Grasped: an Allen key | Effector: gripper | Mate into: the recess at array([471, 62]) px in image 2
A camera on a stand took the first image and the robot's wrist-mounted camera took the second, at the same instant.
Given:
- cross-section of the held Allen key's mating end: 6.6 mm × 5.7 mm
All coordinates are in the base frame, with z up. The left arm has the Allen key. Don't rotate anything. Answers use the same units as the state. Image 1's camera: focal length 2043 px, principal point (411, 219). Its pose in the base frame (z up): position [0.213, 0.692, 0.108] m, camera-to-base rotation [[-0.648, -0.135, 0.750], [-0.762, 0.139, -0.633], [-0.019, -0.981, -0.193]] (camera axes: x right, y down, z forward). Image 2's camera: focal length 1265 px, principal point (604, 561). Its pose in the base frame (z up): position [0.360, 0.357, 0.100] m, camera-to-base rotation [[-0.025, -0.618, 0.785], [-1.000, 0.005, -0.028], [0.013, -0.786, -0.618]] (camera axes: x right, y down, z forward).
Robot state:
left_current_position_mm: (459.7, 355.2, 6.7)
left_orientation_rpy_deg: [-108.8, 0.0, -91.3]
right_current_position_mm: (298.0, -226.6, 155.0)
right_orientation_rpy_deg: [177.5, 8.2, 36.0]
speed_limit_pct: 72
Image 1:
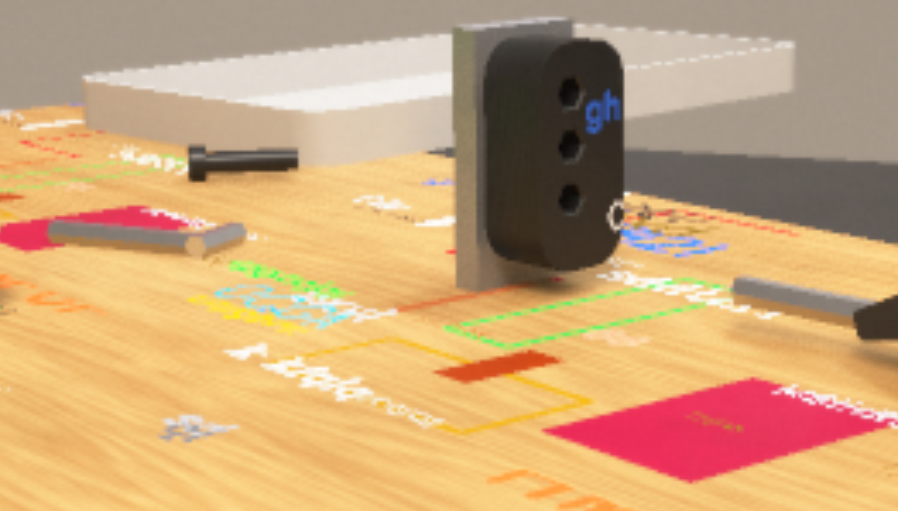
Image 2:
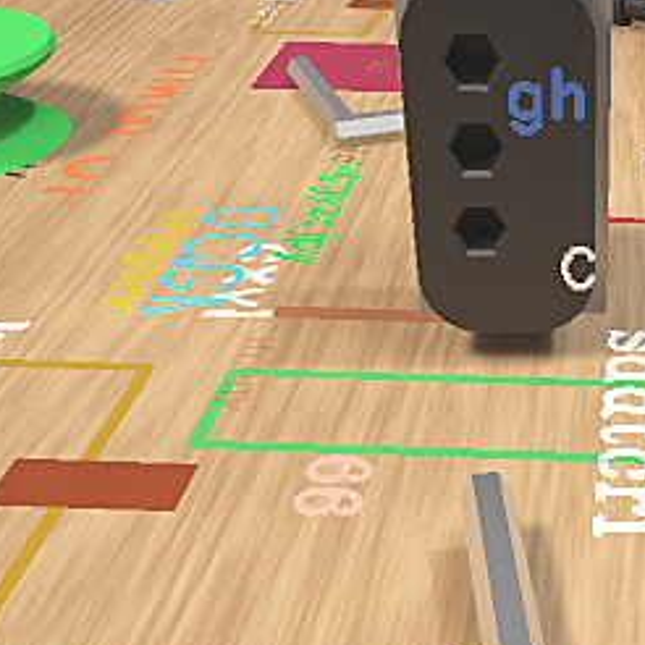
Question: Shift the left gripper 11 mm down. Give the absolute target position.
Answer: (459.7, 355.2, -4.3)
